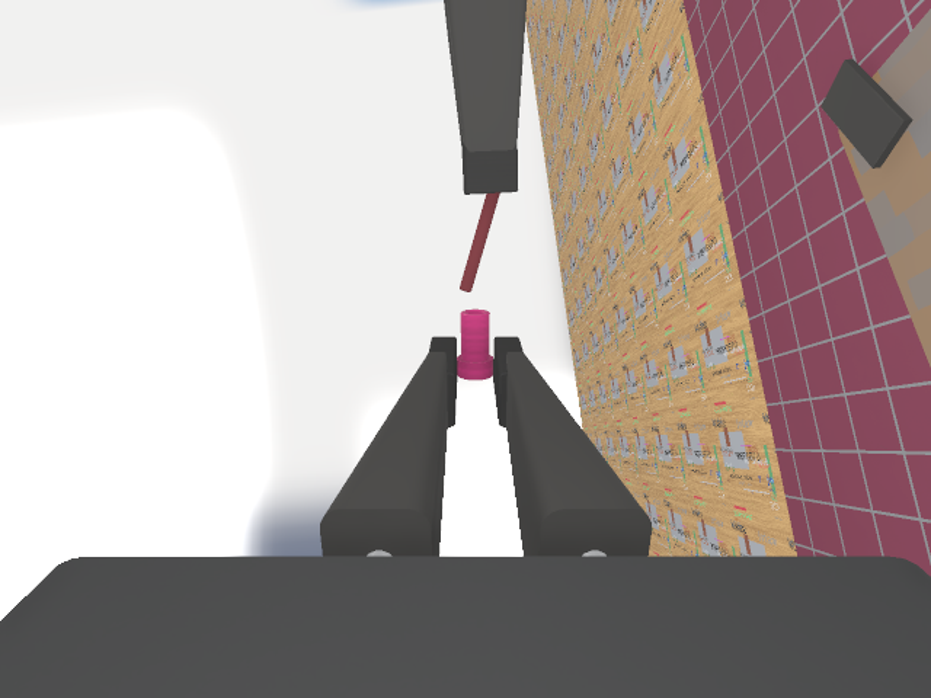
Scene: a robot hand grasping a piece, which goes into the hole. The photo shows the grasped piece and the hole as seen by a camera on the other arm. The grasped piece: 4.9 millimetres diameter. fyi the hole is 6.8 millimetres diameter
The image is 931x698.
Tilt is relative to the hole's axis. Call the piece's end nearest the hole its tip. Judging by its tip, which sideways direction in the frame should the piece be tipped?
Right
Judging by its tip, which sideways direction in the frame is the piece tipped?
Left
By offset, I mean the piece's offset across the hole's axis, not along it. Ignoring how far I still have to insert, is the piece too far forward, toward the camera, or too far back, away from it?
It's too far back.
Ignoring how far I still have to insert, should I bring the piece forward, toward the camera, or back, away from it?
I should bring it forward.
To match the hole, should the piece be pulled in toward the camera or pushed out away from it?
Pulled in
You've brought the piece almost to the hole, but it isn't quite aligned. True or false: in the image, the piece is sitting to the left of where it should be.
True
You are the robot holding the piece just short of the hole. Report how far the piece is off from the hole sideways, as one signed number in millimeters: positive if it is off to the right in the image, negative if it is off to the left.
-3.8 mm
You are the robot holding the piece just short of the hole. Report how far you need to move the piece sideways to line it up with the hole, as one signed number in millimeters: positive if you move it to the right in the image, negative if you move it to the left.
+3.8 mm
